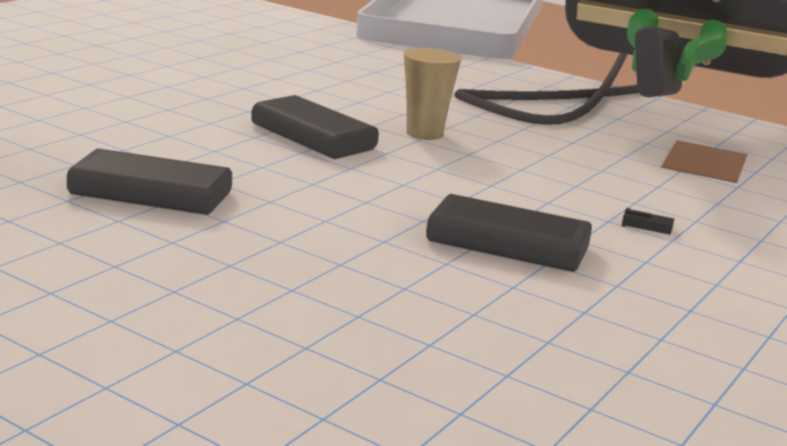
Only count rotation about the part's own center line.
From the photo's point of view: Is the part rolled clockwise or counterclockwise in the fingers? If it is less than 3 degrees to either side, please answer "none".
counterclockwise
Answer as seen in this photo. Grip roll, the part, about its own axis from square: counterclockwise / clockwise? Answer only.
counterclockwise
